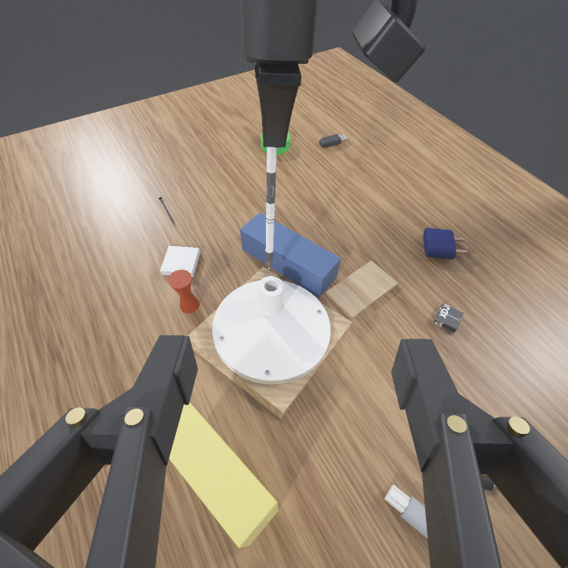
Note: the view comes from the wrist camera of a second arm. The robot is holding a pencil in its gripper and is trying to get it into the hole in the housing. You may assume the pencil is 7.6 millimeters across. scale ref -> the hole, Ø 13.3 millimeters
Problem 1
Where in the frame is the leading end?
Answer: x=269, y=269
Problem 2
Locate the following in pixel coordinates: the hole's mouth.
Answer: x=271, y=286
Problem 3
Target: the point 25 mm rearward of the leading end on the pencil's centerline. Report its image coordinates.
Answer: x=269, y=250
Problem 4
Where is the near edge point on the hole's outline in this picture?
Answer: x=270, y=291
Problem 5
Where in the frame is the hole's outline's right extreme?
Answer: x=278, y=286
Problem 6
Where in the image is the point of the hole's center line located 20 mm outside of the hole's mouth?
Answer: x=271, y=272
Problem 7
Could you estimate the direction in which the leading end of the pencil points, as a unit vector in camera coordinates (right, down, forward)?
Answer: [-0.05, 0.69, 0.73]
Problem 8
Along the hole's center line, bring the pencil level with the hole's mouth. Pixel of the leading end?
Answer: x=268, y=271
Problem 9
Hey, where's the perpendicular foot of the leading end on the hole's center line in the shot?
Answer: x=271, y=284
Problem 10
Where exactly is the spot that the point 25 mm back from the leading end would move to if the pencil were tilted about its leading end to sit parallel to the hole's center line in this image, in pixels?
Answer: x=269, y=251
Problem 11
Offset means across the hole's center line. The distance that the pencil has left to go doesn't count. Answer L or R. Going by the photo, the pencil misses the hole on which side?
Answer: L
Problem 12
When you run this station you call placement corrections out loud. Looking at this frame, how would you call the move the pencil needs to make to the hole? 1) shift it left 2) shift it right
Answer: 2
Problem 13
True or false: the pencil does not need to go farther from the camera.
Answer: True
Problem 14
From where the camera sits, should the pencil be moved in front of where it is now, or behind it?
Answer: in front
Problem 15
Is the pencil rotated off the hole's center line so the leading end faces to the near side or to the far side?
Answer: near side
